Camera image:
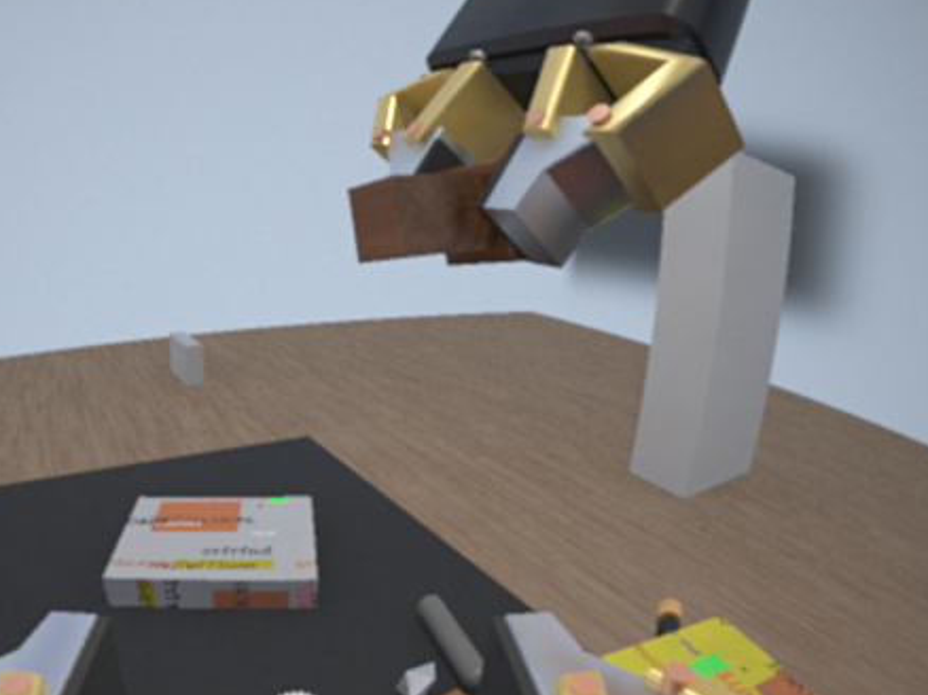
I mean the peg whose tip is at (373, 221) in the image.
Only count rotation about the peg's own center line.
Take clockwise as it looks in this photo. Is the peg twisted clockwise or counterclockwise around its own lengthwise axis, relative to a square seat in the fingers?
counterclockwise
